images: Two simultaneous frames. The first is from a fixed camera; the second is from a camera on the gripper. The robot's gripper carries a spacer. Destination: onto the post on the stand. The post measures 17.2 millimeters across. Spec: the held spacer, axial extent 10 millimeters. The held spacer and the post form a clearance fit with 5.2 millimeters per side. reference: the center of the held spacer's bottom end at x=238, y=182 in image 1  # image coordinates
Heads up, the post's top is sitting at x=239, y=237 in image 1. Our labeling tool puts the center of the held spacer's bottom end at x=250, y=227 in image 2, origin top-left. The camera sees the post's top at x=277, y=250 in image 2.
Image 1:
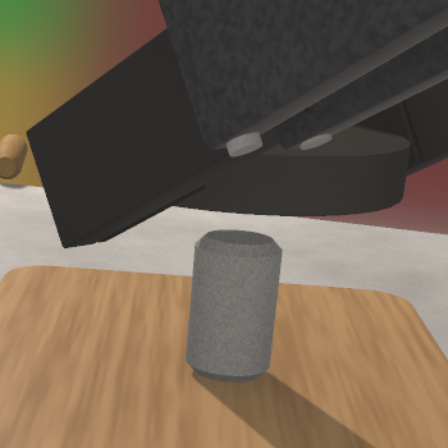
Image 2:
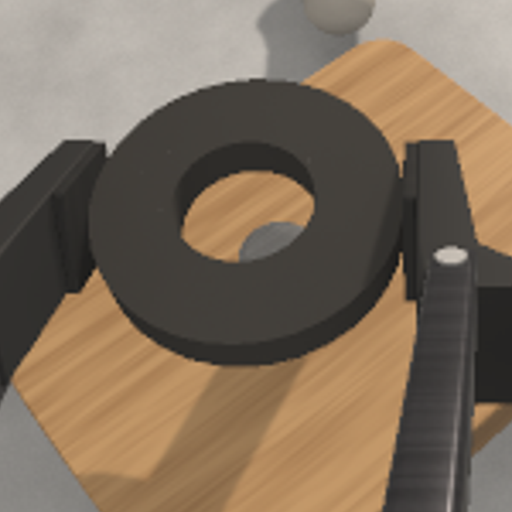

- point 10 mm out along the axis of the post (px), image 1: x=244, y=185
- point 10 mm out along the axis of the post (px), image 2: x=271, y=224
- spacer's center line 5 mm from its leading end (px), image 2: x=246, y=213
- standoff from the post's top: 11.2 mm
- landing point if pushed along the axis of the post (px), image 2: x=258, y=256
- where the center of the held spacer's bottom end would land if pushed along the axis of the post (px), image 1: x=233, y=240
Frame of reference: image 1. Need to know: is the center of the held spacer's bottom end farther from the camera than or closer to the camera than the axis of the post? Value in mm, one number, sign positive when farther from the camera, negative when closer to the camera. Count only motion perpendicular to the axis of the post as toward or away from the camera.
-3.9
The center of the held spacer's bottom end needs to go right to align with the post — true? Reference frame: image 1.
yes
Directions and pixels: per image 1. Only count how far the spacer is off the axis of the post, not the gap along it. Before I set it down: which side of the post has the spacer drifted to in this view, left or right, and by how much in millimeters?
Left, 1.2 millimeters
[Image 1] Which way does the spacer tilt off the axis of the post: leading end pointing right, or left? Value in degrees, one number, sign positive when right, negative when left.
0
